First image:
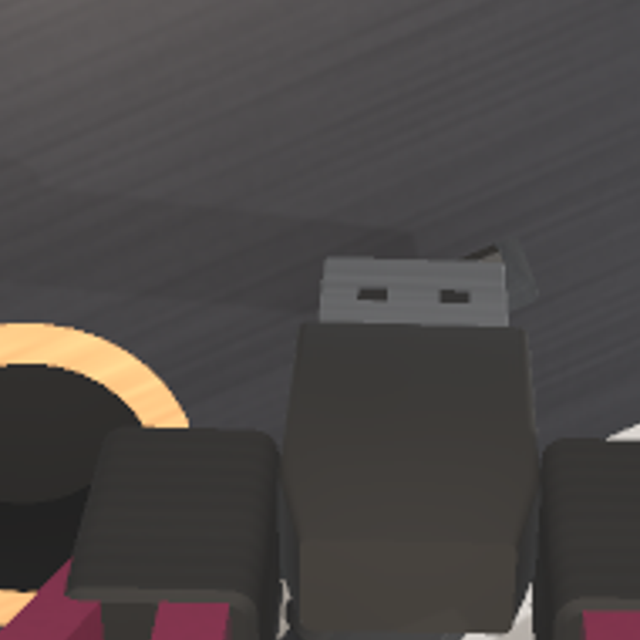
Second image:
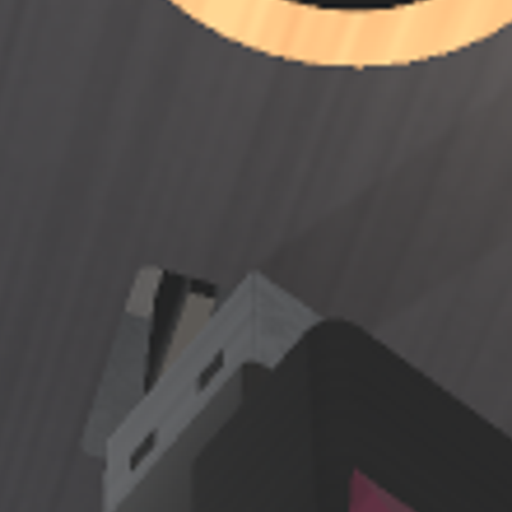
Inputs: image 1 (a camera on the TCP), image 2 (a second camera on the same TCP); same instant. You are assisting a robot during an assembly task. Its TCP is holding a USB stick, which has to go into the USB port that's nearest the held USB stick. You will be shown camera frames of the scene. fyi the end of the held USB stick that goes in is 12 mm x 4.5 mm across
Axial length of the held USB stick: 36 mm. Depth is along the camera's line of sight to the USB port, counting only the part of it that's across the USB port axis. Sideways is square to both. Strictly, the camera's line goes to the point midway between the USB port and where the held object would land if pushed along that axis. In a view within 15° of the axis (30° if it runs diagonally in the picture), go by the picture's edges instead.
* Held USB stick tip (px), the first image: (414, 288)
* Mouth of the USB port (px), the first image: (445, 302)
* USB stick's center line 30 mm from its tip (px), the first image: (408, 528)
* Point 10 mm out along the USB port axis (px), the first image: (479, 358)
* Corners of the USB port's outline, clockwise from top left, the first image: (347, 306), (517, 234), (541, 298), (374, 369)
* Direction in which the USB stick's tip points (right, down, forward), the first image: [-0.04, -0.57, 0.82]
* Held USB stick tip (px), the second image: (214, 381)
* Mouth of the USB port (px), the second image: (158, 374)
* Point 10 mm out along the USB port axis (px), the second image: (143, 510)
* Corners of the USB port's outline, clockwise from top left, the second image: (140, 263), (243, 291), (174, 476), (77, 451)
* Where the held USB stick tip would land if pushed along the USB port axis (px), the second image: (216, 361)
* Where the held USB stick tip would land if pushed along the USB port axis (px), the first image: (409, 281)
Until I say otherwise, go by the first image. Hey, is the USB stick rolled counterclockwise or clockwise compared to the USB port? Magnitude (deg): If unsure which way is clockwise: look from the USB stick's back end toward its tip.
Clockwise, 21 degrees
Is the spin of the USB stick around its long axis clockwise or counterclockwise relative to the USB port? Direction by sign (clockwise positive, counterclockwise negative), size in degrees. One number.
21
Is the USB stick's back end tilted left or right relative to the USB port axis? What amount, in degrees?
Left, 13 degrees
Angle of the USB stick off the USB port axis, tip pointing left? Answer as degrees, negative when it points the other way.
-13
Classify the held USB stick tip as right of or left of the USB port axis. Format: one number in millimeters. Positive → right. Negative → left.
-1
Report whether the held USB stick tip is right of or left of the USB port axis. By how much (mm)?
Left, 1 mm
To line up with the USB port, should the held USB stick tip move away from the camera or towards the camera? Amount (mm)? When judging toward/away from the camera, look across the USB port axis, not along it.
Away, 3 mm
